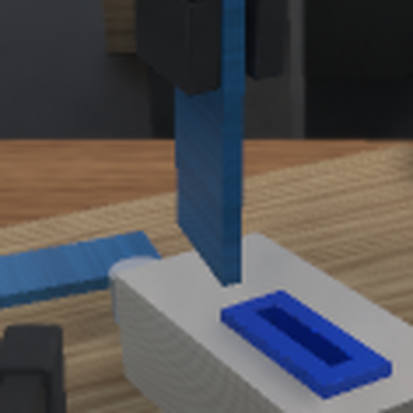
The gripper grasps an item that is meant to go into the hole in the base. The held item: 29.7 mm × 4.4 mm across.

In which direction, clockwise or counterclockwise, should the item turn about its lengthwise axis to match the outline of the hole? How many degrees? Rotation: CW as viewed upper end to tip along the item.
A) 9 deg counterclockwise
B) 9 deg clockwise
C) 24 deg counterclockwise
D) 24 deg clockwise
A

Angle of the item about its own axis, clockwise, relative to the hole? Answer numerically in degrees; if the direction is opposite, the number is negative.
9

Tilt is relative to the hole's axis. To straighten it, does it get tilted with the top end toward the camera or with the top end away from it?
Top away

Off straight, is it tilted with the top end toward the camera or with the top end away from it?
Top toward

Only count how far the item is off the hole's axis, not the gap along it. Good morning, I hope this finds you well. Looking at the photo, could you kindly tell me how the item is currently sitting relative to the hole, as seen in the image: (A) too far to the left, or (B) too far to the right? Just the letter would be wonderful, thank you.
A

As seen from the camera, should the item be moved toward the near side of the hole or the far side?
near

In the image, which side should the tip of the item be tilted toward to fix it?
Right

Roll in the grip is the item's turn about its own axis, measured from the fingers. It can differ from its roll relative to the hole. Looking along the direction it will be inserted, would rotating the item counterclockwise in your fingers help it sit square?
Yes
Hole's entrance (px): (301, 333)
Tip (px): (207, 252)
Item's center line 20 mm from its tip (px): (207, 173)
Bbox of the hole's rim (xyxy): [254, 303, 354, 366]
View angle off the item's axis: 59 deg
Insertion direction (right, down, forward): [0.08, 0.88, 0.46]
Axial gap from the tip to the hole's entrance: 17.0 mm
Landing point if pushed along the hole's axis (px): (211, 318)
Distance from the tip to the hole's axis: 22.2 mm
